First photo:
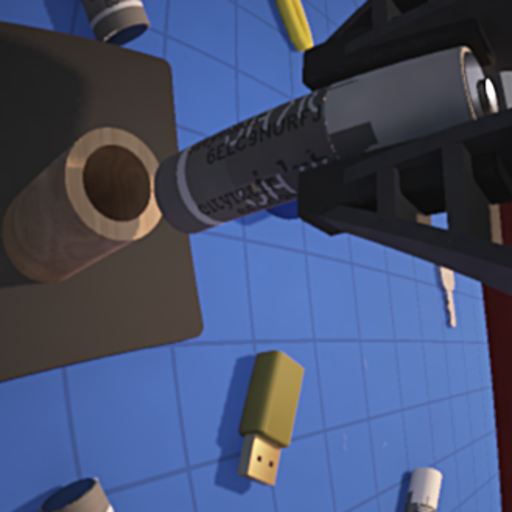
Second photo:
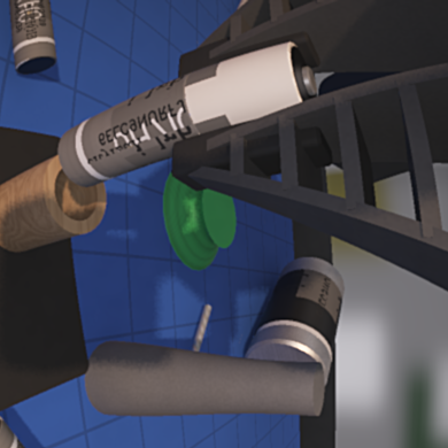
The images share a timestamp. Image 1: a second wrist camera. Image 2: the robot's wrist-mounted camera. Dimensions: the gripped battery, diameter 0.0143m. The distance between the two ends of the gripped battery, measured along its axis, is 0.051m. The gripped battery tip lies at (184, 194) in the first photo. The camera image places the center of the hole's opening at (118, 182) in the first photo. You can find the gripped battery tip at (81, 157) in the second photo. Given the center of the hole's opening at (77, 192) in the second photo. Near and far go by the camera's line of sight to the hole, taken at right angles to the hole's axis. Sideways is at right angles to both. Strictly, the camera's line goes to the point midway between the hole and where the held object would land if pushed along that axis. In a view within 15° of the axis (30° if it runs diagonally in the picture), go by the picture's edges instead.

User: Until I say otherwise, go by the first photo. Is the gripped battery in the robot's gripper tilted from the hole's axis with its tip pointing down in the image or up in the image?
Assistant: Up

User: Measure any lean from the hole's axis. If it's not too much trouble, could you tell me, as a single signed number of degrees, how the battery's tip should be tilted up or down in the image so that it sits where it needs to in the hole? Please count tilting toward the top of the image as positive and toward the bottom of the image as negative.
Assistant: -2°

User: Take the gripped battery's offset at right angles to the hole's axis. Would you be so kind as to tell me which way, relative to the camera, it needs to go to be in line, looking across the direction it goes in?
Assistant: Toward the camera

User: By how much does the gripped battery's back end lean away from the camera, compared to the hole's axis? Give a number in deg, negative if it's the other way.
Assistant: +1

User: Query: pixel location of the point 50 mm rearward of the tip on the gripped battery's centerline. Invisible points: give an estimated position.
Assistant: (481, 98)

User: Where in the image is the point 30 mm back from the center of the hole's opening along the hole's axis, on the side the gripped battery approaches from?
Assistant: (247, 107)

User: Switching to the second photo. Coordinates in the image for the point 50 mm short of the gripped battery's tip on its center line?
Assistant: (305, 81)

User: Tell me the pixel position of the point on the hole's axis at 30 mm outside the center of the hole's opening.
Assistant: (178, 160)

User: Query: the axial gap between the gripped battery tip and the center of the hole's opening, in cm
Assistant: 0.9 cm

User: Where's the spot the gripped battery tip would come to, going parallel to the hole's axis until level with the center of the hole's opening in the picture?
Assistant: (55, 168)

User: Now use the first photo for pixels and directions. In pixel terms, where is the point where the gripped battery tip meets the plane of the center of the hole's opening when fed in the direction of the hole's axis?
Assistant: (150, 212)
